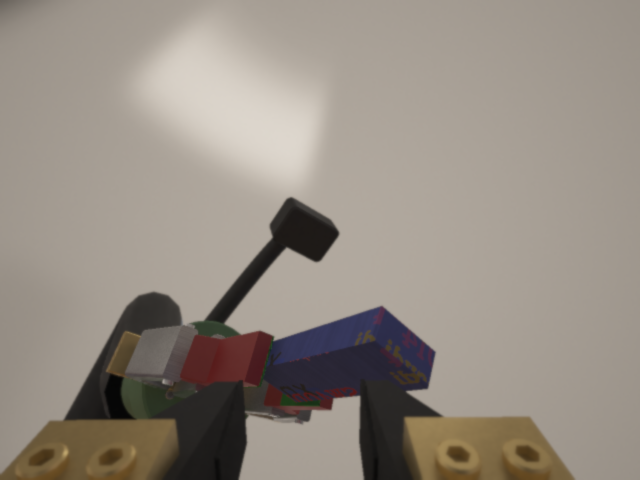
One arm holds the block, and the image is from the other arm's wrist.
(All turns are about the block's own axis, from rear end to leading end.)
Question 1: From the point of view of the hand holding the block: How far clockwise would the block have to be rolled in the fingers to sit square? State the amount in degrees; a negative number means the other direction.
+14

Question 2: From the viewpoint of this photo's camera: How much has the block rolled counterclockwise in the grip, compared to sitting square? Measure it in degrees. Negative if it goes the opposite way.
-14

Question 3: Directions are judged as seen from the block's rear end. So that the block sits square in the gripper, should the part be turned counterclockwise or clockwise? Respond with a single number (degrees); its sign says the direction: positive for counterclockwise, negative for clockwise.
-14

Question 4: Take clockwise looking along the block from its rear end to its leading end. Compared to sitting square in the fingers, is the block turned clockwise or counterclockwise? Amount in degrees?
14° counterclockwise
